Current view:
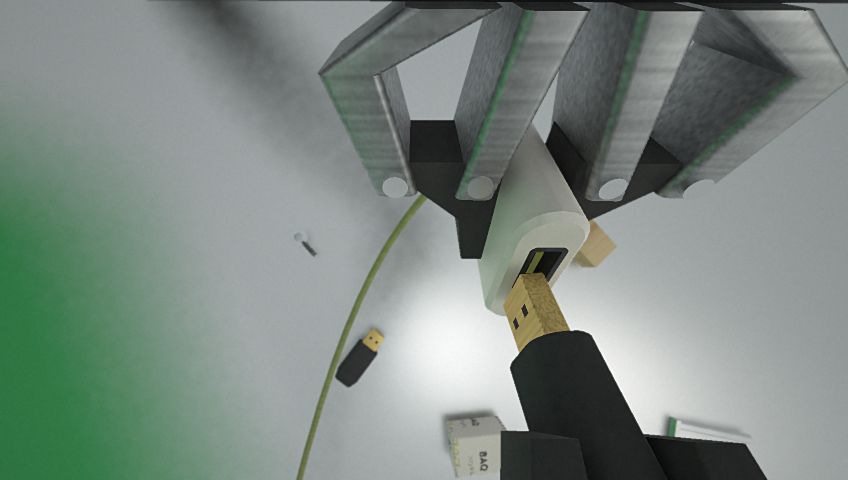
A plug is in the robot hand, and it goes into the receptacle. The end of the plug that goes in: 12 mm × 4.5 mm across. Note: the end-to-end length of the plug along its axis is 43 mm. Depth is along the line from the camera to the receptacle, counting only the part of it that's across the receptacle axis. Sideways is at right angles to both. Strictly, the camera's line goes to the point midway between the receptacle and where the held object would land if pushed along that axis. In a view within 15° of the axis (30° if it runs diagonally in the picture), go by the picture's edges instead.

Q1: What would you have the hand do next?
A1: Tilt the plug's back end 5° to the left and 3° toward the viewer, pivoting on its tip. Shift the plug 3.9 mm to the right and 2.3 mm toward the viewer. Then push it straight in.
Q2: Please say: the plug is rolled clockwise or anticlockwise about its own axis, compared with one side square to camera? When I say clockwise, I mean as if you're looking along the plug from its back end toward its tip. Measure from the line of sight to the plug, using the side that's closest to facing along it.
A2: Clockwise
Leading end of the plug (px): (521, 289)
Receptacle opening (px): (537, 271)
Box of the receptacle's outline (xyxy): [516, 251, 562, 288]
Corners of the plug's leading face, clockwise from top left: (519, 273), (543, 271), (522, 303), (502, 305)
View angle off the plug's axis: 64°
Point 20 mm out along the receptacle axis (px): (576, 384)
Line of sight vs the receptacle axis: 58°
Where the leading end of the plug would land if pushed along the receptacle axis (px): (518, 281)
